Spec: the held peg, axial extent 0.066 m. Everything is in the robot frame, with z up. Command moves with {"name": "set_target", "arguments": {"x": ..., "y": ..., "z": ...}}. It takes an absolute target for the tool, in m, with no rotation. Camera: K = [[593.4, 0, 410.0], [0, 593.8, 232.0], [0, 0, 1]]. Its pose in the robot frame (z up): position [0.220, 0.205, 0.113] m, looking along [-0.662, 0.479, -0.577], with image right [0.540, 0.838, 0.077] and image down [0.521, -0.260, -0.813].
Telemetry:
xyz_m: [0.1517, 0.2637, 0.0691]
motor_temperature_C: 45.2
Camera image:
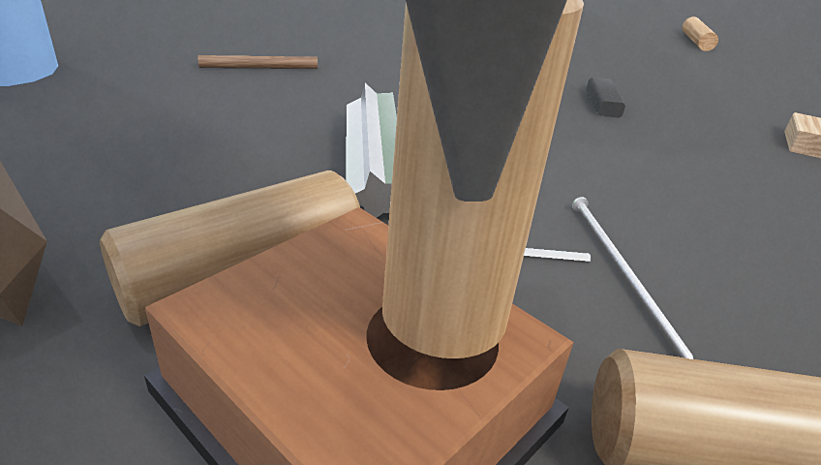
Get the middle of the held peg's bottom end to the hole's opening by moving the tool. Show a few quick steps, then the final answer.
Now at [0.1517, 0.2637, 0.0691]
Move by [0.0018, -0.0038, -0.0018]
x: 0.1517 + 0.0018 = 0.1535
y: 0.2637 - 0.0038 = 0.2599
z: 0.0691 - 0.0018 = 0.0673
=> {"name": "set_target", "arguments": {"x": 0.1535, "y": 0.2599, "z": 0.0673}}
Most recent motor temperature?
45.2 C
